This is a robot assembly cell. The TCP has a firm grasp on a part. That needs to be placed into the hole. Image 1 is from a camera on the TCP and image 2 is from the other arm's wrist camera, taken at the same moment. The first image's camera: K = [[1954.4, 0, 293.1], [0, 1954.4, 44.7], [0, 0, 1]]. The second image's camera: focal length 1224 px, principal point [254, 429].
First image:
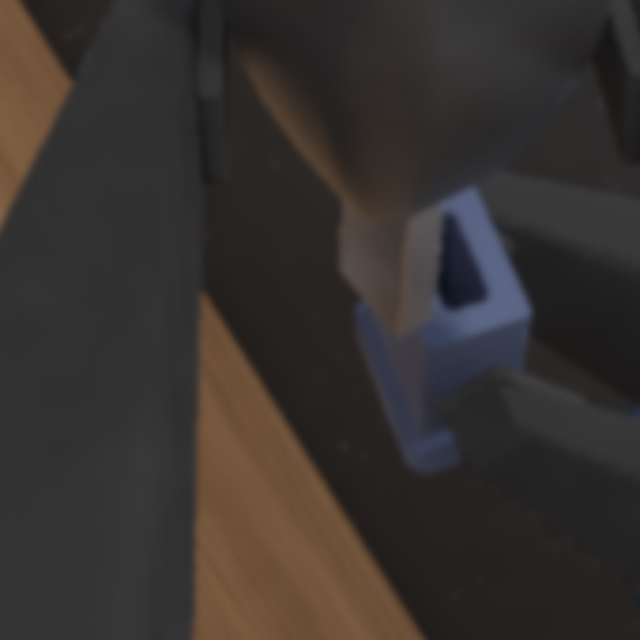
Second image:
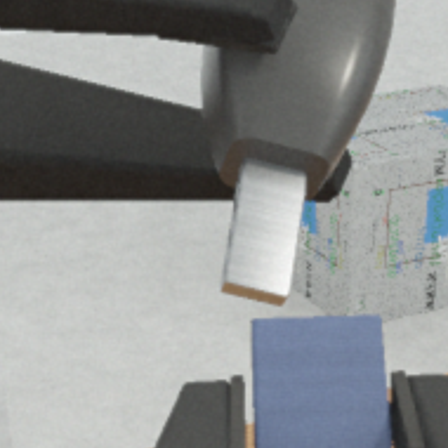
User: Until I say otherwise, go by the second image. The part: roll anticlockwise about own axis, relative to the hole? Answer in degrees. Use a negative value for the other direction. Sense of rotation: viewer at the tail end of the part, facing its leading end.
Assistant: 14
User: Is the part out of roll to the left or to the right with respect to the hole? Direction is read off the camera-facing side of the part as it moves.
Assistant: Right
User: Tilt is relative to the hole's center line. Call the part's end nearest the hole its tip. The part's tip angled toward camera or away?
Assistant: away
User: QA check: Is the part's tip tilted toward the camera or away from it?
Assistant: The tip is tilted 6° away from the camera.
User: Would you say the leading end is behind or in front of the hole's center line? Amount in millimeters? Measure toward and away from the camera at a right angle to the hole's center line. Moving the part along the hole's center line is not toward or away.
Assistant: 8.8 mm behind
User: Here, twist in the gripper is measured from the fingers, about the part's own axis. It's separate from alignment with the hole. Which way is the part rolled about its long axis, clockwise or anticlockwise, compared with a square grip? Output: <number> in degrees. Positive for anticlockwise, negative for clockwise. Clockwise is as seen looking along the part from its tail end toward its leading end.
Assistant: 31
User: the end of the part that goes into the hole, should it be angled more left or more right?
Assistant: right
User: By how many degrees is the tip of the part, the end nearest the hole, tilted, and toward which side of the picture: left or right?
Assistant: 10° to the left
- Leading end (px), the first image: [385, 294]
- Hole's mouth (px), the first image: [448, 260]
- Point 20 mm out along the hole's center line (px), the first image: [457, 147]
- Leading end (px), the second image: [253, 294]
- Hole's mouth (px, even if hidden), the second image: [314, 338]
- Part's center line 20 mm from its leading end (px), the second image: [274, 165]
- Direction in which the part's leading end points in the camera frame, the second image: [-0.14, 0.93, -0.33]
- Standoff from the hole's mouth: 12.2 mm
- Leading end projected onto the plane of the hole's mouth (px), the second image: [256, 375]
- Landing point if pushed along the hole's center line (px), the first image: [384, 357]
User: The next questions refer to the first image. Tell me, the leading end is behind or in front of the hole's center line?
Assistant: In front
